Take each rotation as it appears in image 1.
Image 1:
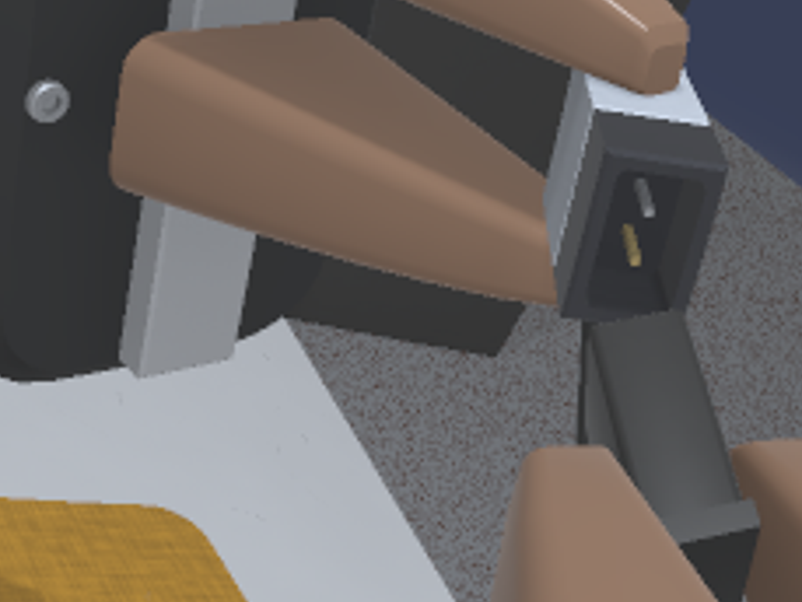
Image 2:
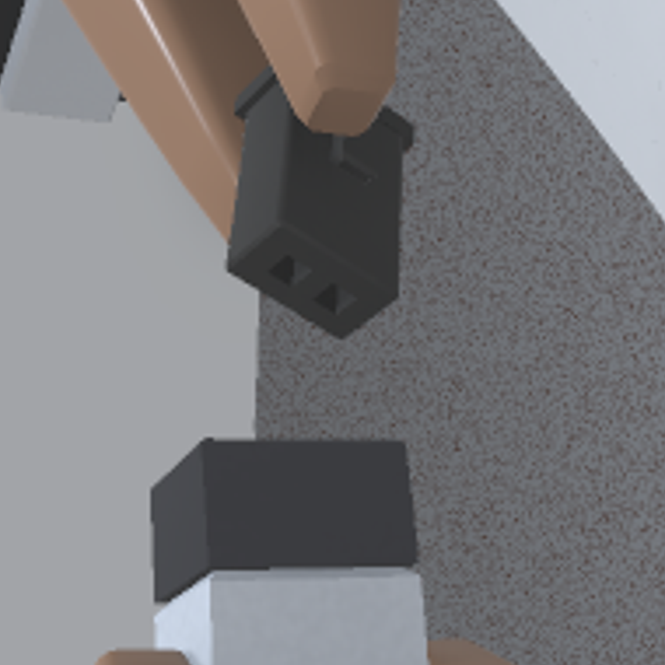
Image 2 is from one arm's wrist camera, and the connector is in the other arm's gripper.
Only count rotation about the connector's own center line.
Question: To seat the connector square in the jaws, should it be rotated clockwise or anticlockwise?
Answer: clockwise
